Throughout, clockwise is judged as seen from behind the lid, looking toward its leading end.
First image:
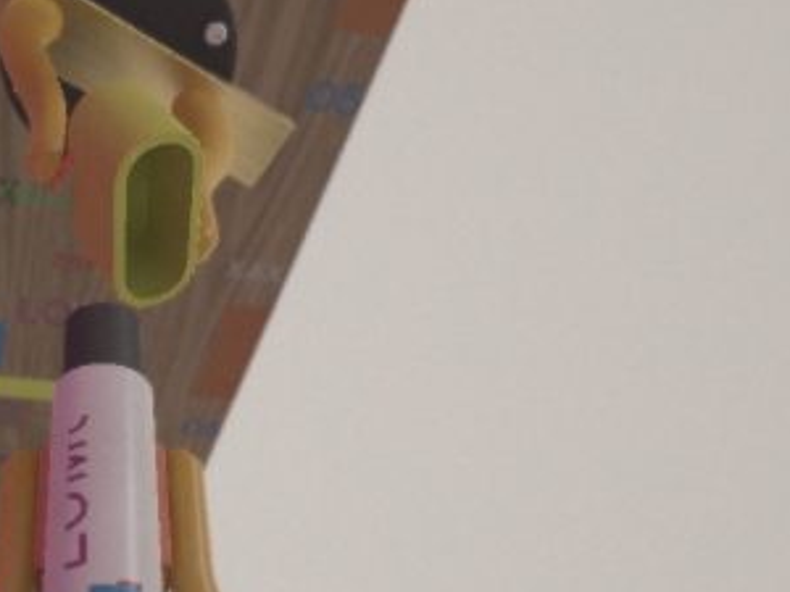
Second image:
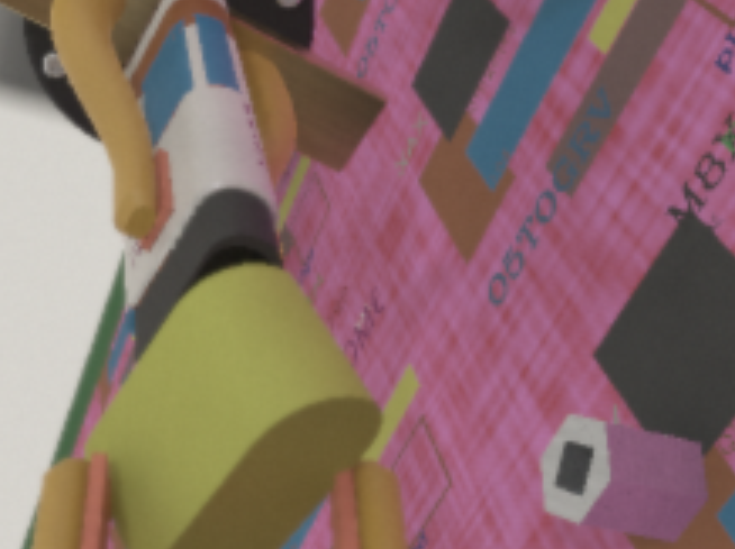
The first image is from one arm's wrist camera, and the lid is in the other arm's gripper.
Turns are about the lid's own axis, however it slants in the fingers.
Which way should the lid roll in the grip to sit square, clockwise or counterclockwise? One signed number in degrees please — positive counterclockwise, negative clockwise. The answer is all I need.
33

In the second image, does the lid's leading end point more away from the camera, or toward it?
away

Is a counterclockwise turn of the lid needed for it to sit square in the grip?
yes
